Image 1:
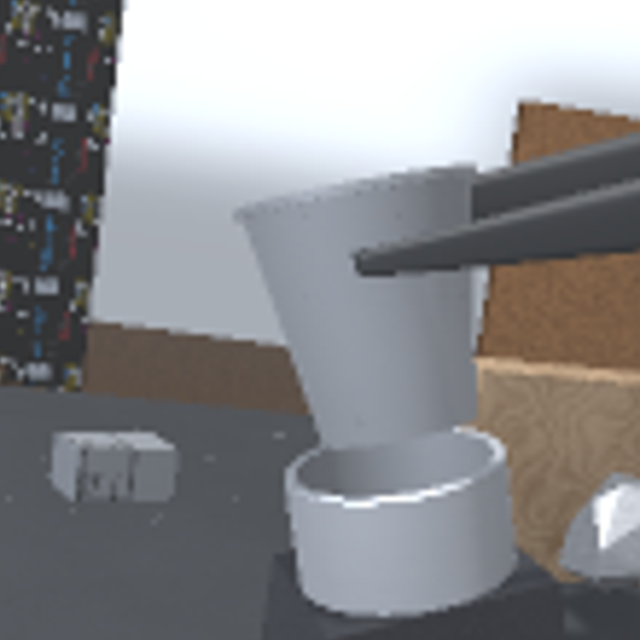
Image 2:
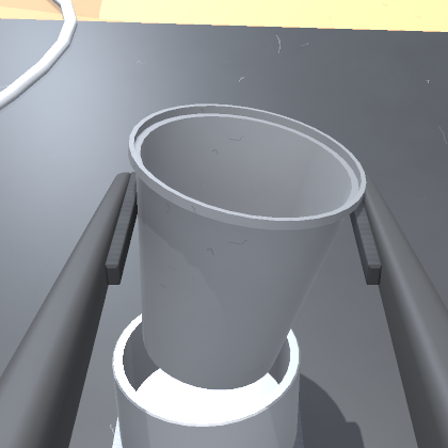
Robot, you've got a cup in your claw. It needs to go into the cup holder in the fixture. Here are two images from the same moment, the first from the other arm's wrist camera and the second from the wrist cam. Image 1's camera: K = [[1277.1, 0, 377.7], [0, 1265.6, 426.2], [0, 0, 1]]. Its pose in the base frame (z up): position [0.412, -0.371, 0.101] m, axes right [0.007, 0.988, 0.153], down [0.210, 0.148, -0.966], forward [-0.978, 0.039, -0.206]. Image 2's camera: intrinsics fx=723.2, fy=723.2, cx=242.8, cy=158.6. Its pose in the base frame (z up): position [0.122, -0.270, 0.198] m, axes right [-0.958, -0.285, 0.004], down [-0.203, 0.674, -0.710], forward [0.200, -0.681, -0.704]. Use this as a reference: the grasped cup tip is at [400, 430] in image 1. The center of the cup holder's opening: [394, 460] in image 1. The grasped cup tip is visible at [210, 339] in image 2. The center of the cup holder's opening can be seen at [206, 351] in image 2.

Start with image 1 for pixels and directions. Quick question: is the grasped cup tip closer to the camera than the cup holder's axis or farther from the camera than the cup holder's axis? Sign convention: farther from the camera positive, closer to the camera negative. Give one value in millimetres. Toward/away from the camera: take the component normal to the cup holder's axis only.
+2
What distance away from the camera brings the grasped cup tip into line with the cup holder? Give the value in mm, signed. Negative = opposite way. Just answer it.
-2
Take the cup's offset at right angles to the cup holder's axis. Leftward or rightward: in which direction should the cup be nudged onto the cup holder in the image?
Leftward
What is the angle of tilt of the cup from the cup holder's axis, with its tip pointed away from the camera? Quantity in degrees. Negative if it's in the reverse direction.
-10
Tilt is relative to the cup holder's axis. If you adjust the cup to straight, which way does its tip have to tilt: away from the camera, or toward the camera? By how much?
Away from the camera, 10 degrees
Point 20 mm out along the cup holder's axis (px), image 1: [382, 368]
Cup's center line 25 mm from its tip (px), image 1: [377, 311]
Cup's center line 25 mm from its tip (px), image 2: [228, 253]
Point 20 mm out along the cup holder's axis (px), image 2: [204, 285]
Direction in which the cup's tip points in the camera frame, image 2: [-0.18, 0.87, 0.45]
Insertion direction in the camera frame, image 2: [0.00, 0.88, 0.47]
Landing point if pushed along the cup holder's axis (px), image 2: [210, 357]
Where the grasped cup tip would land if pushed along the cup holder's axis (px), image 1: [403, 457]
